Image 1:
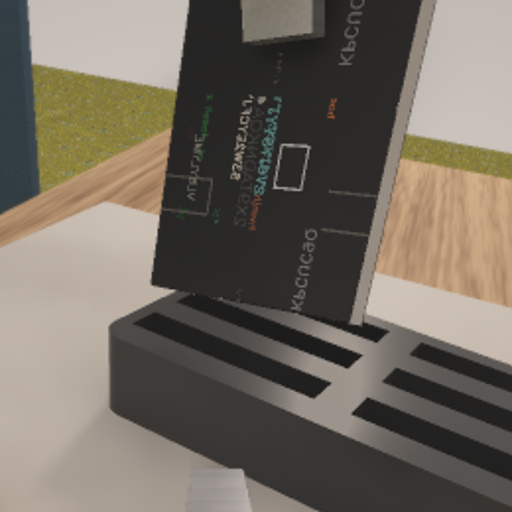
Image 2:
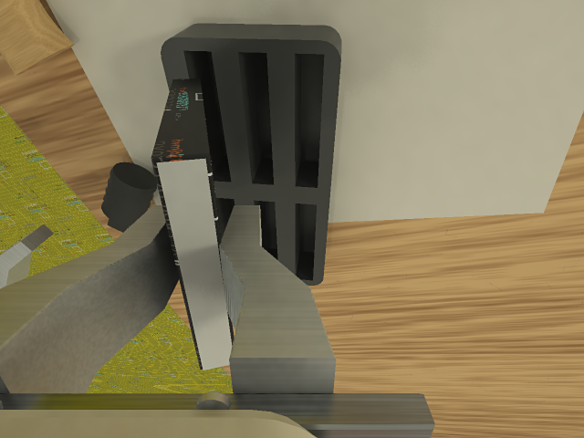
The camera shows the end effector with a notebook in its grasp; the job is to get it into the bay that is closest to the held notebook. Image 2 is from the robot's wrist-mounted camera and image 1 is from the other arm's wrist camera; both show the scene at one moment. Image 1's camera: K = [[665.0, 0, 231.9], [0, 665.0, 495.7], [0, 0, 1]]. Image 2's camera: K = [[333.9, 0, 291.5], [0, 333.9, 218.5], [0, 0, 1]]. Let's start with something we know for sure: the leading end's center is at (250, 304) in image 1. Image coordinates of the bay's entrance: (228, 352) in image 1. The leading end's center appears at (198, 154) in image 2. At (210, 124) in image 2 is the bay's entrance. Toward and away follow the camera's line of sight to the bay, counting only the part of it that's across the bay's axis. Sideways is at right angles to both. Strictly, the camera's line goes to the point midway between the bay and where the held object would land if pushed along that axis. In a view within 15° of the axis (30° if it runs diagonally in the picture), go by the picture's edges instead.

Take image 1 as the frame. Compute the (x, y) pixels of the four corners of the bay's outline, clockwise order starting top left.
(131, 323), (155, 311), (332, 383), (314, 399)
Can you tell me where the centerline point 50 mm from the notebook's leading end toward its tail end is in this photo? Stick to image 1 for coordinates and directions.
(279, 143)
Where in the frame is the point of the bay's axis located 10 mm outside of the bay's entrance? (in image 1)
(231, 327)
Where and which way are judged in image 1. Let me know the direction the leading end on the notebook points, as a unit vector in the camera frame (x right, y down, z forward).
[-0.18, 0.94, 0.28]
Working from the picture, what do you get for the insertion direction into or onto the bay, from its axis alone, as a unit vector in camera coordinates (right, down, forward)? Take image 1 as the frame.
[-0.12, 0.76, 0.64]
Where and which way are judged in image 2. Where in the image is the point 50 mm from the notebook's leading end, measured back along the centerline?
(200, 196)
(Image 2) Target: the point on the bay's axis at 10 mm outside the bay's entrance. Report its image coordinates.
(204, 132)
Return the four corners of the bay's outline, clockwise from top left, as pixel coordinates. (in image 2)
(183, 50), (211, 51), (231, 182), (209, 180)
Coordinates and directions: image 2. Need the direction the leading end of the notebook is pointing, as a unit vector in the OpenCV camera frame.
[-0.25, -0.51, 0.82]
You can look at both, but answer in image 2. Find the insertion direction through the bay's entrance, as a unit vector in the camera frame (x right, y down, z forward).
[0.13, -0.65, 0.75]
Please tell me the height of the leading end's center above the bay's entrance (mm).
21 mm
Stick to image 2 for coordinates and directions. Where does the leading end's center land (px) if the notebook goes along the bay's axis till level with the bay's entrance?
(210, 136)
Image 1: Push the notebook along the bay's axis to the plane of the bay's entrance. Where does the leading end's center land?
(243, 360)
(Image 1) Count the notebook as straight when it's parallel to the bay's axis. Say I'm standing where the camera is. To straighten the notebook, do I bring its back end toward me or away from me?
Toward
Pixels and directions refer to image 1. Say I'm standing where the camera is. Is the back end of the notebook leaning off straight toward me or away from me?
Away
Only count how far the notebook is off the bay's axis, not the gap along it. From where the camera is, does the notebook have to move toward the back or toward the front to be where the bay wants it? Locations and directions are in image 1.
back
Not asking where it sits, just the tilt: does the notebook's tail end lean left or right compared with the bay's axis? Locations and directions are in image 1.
right
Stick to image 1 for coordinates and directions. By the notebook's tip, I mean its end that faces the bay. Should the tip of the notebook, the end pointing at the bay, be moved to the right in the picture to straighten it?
Yes
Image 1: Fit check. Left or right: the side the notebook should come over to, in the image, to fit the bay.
Left
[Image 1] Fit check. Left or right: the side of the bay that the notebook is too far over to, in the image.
Right
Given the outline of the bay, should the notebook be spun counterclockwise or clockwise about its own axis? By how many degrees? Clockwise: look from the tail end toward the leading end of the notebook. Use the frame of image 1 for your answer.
counterclockwise, 1°
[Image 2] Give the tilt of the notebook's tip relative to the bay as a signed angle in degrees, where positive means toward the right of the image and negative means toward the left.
-11°
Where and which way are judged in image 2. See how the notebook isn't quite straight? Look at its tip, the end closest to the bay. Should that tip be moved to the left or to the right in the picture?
Right
